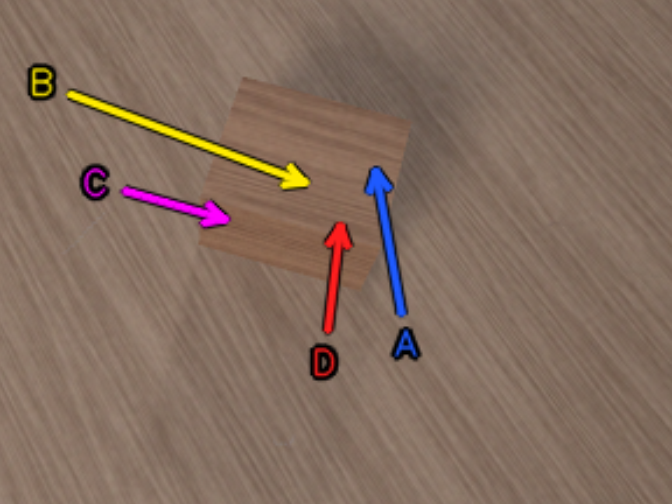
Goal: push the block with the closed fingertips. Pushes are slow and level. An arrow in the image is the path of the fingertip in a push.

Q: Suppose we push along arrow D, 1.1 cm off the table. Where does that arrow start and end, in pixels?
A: From (327, 330) to (340, 226)

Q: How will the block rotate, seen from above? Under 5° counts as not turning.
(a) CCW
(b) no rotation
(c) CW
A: a
